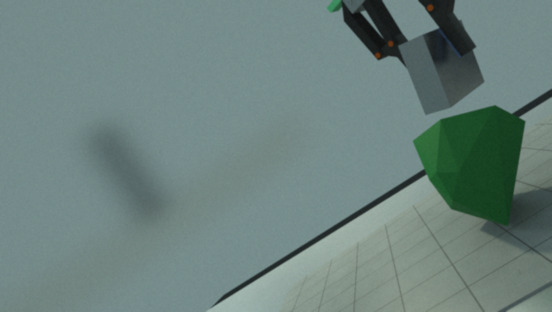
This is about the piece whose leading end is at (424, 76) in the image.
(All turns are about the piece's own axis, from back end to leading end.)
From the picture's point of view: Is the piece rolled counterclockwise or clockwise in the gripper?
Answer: clockwise

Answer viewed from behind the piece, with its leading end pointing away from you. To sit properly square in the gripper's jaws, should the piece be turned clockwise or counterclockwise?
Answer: clockwise
